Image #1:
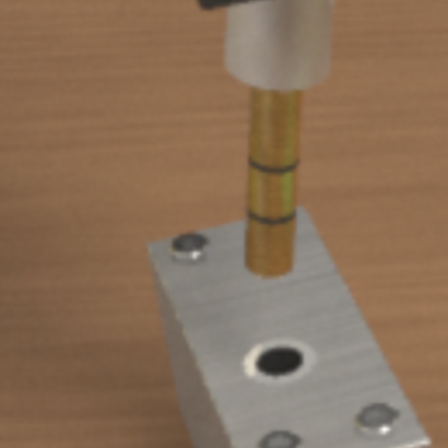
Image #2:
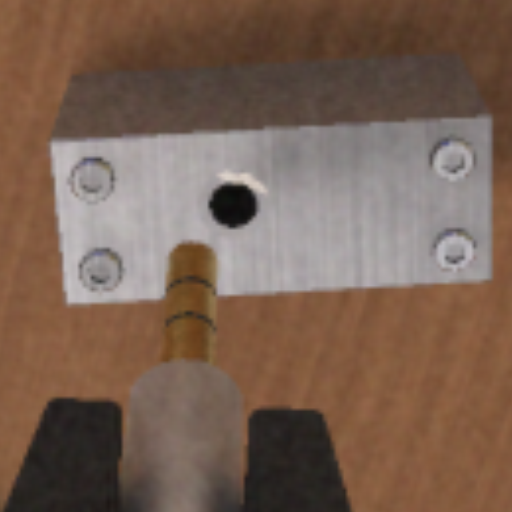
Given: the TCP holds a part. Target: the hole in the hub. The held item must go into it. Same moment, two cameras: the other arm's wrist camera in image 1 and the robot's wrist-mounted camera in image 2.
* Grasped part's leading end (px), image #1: [268, 269]
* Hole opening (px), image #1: [279, 361]
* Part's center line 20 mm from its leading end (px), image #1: [274, 136]
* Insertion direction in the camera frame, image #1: [0.02, 0.75, 0.66]
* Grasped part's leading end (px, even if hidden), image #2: [192, 258]
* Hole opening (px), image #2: [233, 205]
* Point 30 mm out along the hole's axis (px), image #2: [234, 294]
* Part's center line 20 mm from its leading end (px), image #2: [188, 352]
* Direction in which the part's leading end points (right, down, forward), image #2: [-0.03, -0.49, 0.87]
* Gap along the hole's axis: 19 mm
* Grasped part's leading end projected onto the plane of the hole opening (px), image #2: [195, 204]
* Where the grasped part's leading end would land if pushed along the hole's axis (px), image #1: [287, 383]
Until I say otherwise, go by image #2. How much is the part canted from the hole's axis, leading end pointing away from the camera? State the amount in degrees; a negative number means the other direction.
-10
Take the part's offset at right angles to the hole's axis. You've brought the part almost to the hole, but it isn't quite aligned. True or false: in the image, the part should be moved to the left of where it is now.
False
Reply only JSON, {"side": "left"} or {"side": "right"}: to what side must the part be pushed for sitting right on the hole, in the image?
{"side": "right"}
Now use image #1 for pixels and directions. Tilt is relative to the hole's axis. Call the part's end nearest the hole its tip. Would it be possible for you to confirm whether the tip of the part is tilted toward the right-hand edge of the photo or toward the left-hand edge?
It is tilted toward the left-hand edge.
